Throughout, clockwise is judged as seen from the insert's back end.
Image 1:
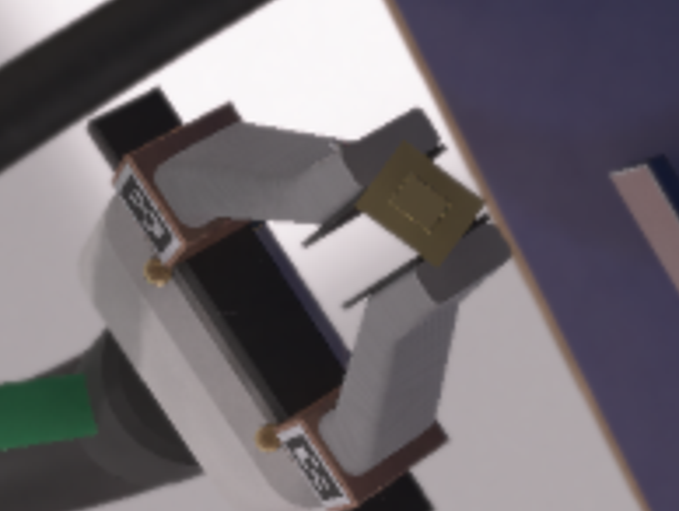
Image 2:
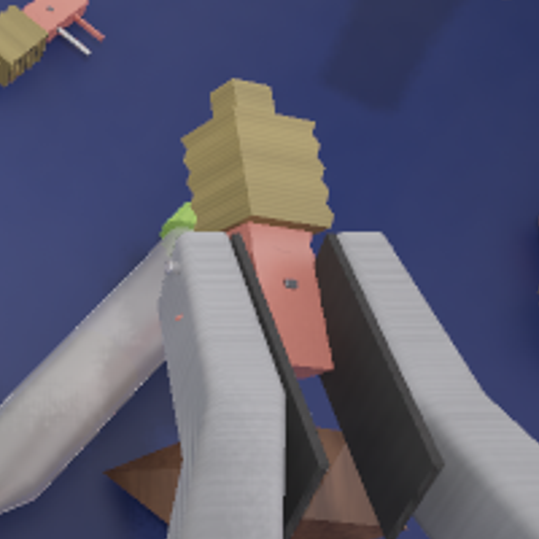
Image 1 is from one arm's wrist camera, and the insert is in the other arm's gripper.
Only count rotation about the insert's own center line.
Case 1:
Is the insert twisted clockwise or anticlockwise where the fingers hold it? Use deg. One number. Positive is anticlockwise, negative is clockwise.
-21
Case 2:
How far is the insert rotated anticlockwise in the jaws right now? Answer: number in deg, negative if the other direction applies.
-21
